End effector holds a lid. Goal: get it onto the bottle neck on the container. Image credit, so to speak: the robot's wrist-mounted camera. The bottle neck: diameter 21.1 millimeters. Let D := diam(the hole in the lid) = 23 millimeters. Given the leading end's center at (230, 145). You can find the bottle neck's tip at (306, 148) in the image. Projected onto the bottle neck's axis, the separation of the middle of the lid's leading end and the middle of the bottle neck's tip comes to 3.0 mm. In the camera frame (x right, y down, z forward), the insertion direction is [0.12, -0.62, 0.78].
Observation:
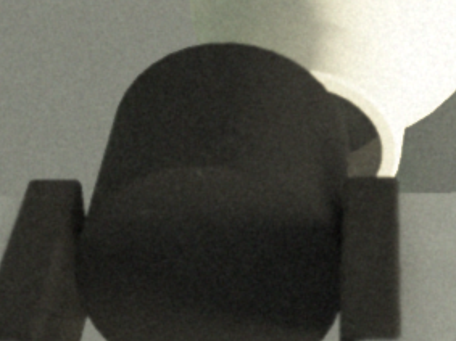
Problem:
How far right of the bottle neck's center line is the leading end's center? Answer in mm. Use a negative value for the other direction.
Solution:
-8.4

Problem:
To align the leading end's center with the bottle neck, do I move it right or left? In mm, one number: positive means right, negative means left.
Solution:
+8.4

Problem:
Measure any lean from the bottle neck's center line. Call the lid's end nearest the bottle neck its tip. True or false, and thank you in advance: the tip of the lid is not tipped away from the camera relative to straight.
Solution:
False

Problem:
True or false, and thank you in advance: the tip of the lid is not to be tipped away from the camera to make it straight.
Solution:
True

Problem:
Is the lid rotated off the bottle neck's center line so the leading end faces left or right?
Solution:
left

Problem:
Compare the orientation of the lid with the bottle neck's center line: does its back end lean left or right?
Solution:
right
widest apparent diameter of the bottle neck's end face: 179 px
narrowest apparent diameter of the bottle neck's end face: 138 px
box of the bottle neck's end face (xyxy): [218, 75, 395, 215]
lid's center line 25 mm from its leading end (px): (209, 278)
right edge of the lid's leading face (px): (345, 170)
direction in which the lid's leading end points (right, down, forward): [0.02, -0.52, 0.85]
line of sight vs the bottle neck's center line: 39°
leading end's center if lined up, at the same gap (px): (303, 164)
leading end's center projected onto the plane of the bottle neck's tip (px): (235, 129)
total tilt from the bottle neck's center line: 9°
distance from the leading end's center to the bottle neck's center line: 8.4 mm
